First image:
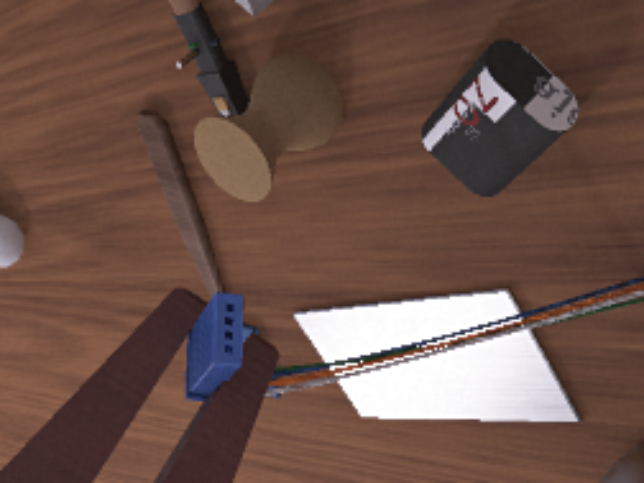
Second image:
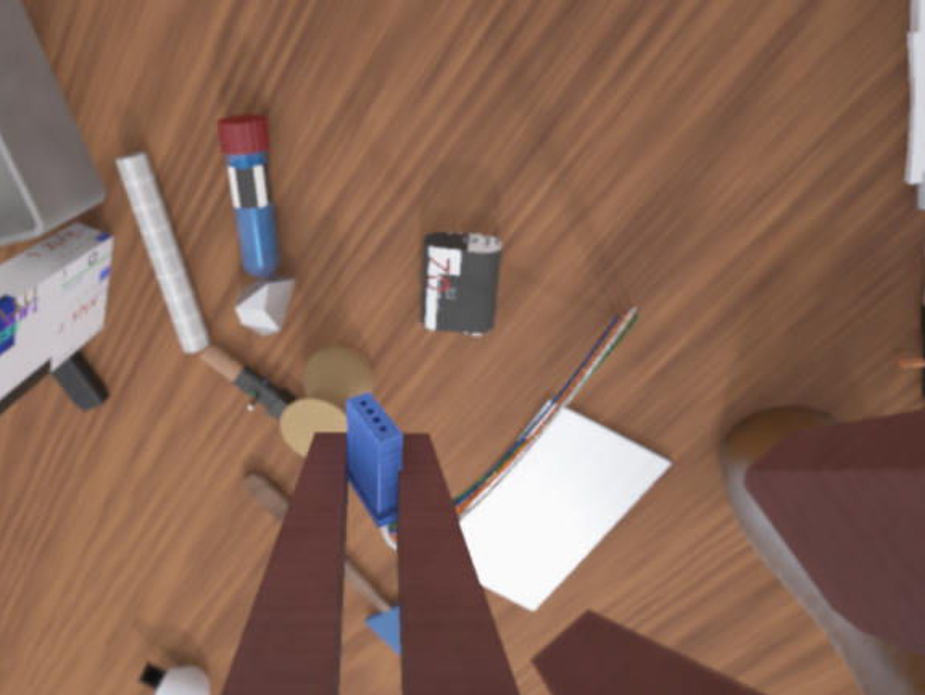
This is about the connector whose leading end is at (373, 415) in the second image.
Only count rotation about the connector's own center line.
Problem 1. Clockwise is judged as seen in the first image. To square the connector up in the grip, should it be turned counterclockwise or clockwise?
Clockwise
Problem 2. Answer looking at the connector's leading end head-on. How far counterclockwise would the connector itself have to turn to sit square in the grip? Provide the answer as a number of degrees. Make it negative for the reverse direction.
-28
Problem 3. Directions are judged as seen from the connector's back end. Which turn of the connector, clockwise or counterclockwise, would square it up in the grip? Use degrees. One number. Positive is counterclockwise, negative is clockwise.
28
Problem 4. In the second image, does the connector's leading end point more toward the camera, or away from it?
Toward
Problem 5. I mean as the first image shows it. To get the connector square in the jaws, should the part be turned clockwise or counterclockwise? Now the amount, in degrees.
28° clockwise
